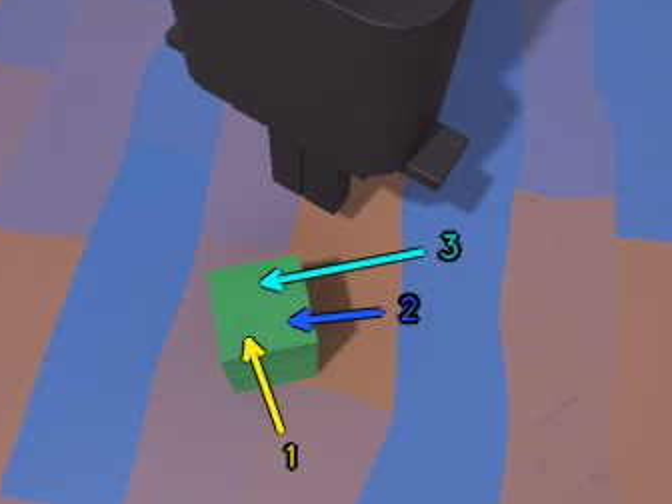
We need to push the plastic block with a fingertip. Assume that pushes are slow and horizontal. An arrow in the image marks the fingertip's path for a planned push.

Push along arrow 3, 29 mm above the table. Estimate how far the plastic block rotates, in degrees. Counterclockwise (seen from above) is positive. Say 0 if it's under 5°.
45
